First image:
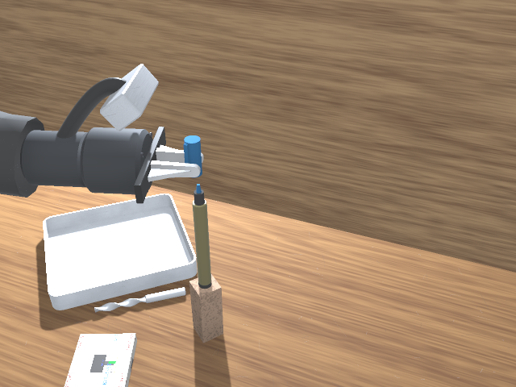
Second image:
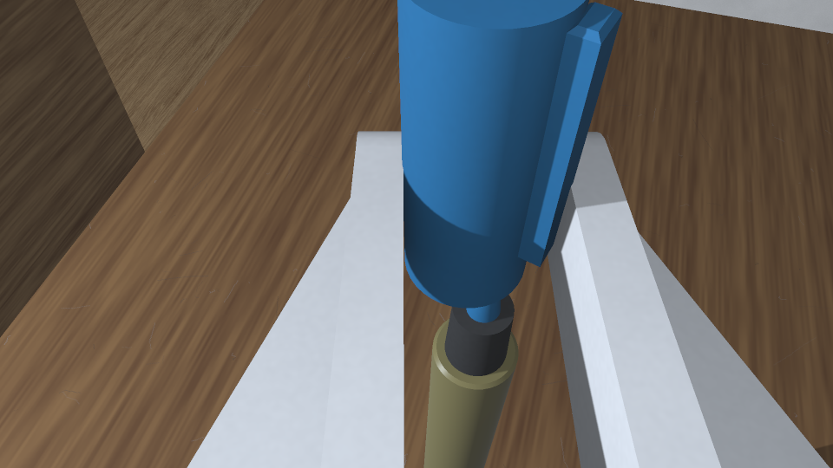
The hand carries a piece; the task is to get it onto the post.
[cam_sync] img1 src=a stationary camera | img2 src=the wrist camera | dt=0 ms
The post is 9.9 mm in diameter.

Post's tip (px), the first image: (198, 184)
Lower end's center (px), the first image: (194, 173)
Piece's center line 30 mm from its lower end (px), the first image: (192, 145)
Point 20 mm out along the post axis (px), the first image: (197, 166)
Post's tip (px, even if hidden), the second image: (489, 276)
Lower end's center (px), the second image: (464, 257)
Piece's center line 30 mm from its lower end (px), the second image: (487, 40)
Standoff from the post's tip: 9.2 mm
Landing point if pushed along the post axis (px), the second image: (459, 298)
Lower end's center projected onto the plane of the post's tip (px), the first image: (195, 181)

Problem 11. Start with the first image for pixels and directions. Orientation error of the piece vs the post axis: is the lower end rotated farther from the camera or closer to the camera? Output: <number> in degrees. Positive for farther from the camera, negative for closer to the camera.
-1

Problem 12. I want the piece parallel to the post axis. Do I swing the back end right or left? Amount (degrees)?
0 deg

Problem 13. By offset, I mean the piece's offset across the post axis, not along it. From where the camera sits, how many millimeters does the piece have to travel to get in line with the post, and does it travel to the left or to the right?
2.6 mm, to the right

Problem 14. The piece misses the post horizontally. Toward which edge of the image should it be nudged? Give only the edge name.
right

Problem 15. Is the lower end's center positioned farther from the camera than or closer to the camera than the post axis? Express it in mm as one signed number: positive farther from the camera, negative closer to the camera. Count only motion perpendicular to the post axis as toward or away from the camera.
4.8

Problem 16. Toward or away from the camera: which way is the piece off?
Away from the camera

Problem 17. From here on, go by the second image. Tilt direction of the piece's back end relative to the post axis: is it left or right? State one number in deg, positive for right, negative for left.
-1

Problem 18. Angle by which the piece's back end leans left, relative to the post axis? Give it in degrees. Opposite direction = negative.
1

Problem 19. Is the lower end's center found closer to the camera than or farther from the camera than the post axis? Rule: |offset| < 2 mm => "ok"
Closer

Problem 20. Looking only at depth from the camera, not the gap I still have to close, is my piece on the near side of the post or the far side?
It's on the near side.
